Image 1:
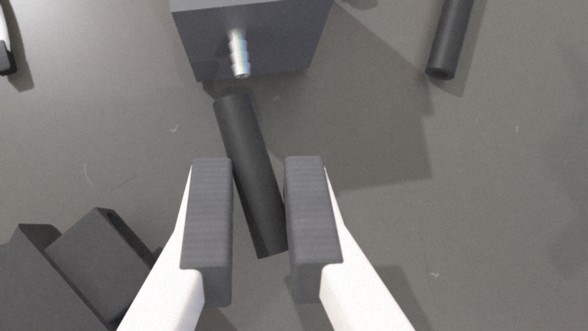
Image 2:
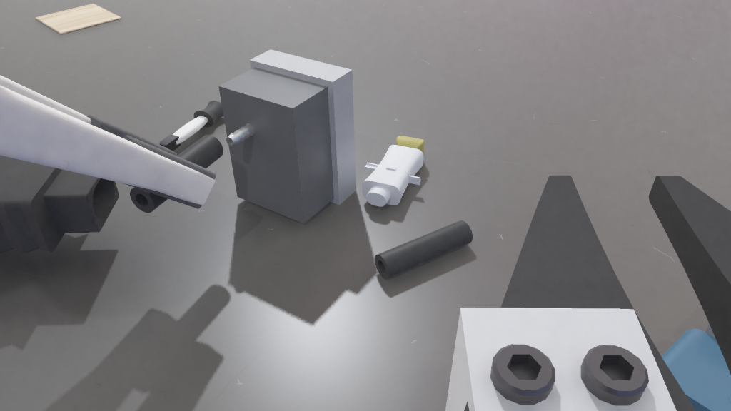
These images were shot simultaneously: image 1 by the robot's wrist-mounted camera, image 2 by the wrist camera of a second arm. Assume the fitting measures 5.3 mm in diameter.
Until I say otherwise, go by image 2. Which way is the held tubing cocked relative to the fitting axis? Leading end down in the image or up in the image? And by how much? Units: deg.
up, 5°
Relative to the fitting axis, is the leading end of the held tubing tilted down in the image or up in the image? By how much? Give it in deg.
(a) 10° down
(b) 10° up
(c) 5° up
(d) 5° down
c
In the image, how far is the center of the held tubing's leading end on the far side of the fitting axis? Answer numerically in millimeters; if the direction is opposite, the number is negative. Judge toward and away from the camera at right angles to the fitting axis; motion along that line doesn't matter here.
3.4
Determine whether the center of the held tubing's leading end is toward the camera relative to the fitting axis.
no
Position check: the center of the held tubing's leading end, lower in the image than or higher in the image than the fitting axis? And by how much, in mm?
higher, 2.0 mm
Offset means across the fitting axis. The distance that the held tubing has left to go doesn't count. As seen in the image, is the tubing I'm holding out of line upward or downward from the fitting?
upward
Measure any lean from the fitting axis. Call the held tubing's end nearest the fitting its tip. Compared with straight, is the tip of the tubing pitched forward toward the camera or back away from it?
The tip is pitched back away from the camera.
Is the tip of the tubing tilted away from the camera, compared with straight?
Yes
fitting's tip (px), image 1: (242, 76)
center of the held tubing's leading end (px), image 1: (231, 99)
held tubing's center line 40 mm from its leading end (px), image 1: (274, 244)
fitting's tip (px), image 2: (229, 141)
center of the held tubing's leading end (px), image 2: (212, 146)
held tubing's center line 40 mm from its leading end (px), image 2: (146, 197)
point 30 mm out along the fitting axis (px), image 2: (174, 175)
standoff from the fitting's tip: 5.9 mm
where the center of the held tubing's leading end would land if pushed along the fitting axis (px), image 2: (223, 140)
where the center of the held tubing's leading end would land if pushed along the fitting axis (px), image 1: (228, 78)
